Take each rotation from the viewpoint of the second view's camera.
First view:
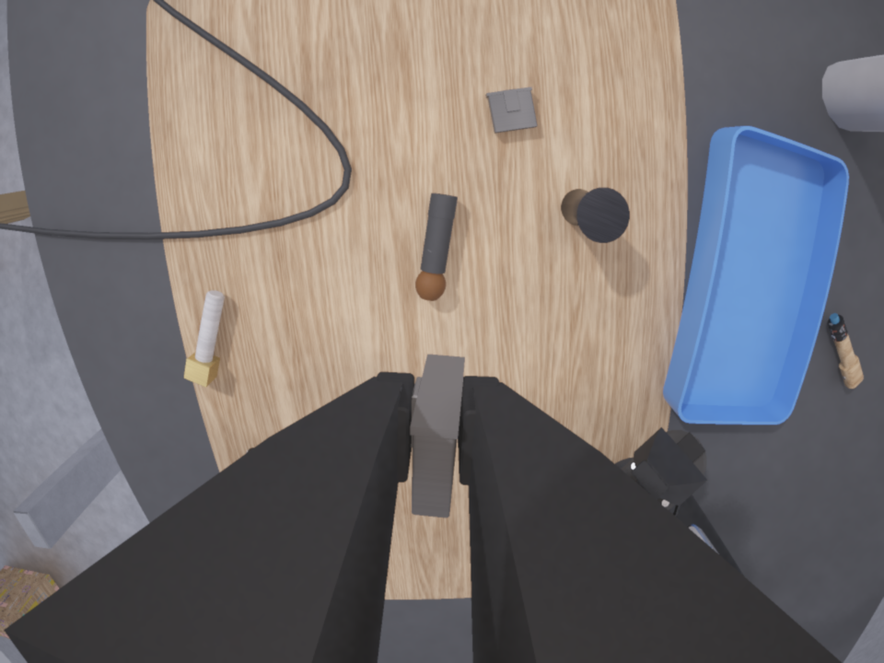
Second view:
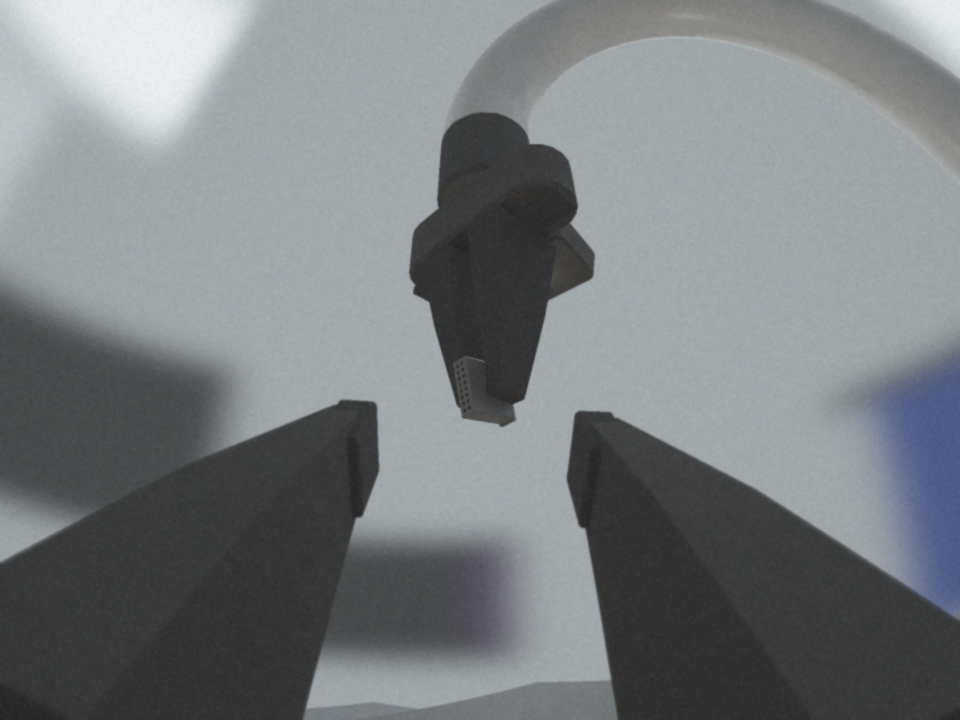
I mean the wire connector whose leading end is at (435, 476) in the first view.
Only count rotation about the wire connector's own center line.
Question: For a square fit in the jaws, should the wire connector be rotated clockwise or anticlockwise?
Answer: Clockwise
